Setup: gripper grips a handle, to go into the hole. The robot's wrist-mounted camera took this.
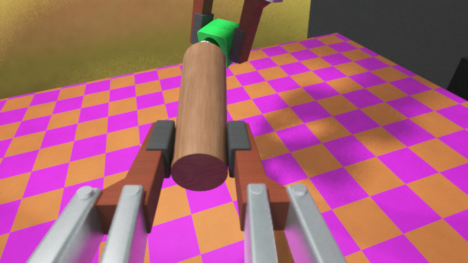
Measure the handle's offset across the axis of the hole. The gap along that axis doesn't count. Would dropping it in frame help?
Yes
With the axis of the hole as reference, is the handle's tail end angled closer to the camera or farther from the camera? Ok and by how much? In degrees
closer, 32°
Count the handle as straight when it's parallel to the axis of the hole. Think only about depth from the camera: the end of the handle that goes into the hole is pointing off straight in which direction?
Away from the camera
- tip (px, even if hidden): (205, 49)
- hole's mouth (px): (211, 47)
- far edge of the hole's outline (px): (206, 51)
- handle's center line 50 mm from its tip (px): (204, 80)
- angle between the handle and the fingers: 11°
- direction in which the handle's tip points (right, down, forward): [-0.06, -0.64, 0.76]
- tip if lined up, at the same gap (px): (206, 51)
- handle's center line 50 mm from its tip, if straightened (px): (164, 82)
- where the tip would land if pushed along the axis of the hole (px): (210, 45)
